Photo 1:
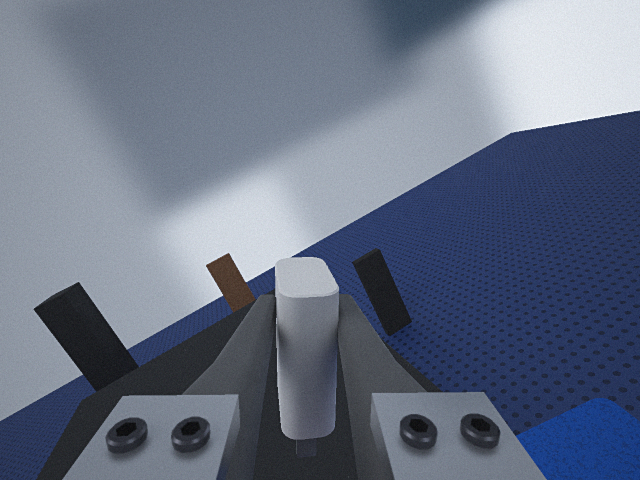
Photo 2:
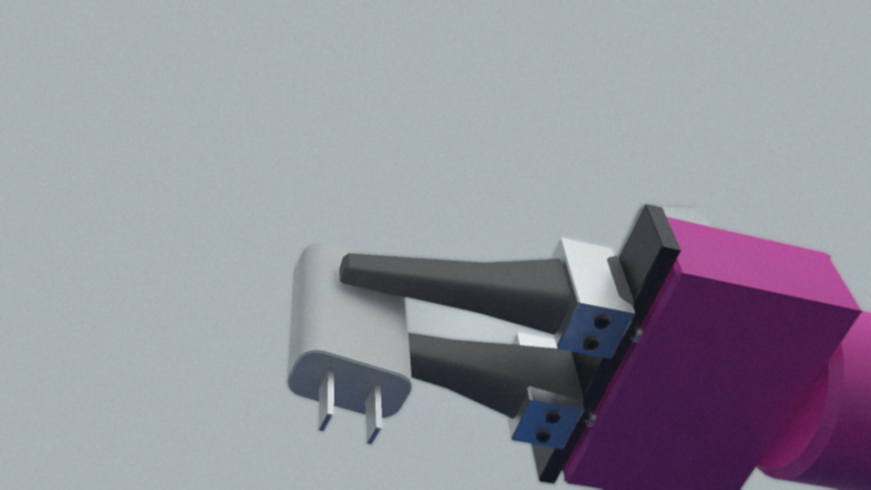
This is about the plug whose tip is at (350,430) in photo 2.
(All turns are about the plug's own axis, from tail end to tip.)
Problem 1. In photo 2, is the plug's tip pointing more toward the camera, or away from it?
Toward
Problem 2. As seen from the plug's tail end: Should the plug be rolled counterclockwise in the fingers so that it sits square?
No
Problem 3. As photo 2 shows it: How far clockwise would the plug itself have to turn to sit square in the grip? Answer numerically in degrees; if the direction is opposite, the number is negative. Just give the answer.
-7
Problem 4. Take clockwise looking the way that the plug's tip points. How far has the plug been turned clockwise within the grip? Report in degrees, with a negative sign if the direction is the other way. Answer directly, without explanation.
-7
